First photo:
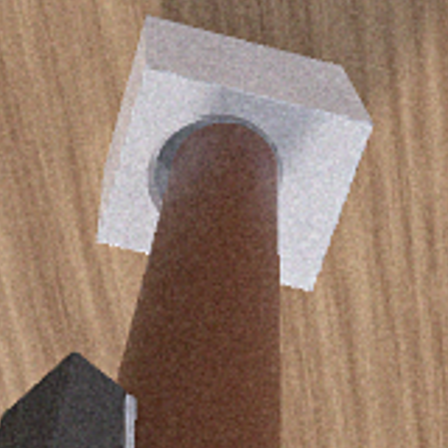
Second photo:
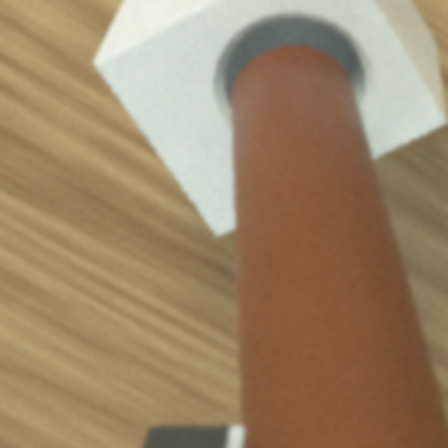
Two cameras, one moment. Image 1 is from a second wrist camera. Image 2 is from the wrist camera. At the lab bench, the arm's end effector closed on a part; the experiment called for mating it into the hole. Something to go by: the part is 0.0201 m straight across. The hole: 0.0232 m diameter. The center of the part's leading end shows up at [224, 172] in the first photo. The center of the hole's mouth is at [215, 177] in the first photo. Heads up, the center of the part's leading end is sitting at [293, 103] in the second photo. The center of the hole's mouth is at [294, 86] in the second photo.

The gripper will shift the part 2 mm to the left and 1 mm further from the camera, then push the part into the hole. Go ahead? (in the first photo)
No. Tilt the part's tail end 6 degrees to the right and 4 degrees further from the camera, pivoting on its tip. Then make that move, and guide it straight in.
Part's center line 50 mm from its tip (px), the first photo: [209, 302]
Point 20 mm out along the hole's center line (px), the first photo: [222, 225]
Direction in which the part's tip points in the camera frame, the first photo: [0.07, -0.31, 0.95]
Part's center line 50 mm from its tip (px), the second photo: [318, 265]
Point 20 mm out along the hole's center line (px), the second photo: [287, 145]
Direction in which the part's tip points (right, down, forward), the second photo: [-0.14, -0.34, 0.93]
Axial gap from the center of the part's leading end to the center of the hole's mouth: 1 mm
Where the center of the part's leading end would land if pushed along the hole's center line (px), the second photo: [293, 99]
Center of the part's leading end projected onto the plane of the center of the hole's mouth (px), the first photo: [224, 169]
